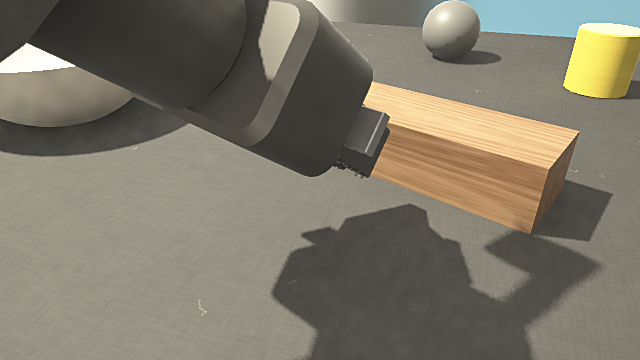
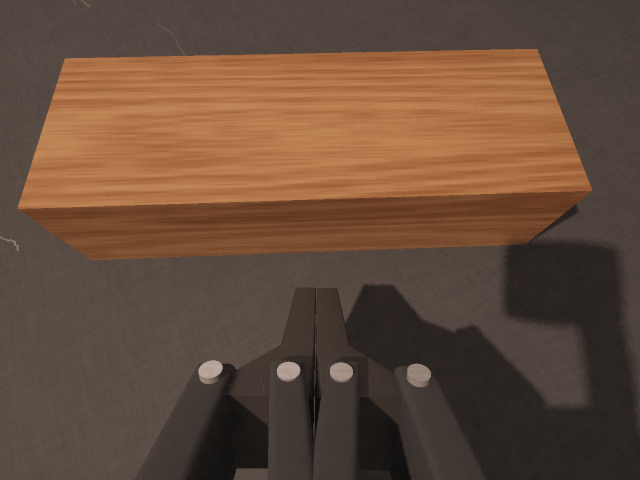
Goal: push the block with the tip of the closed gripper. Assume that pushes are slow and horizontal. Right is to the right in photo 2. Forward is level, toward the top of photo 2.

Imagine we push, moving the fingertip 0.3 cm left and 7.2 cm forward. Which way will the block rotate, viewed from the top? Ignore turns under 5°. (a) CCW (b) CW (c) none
c

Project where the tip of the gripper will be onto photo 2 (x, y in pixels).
(308, 121)

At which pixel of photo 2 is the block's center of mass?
(308, 156)

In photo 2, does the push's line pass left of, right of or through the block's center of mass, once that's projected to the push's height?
Through it

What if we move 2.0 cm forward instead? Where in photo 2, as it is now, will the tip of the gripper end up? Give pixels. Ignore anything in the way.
(316, 255)

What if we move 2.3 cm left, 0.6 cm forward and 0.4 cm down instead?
(240, 301)

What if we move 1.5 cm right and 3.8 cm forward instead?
(362, 205)

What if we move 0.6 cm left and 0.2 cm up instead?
(296, 319)
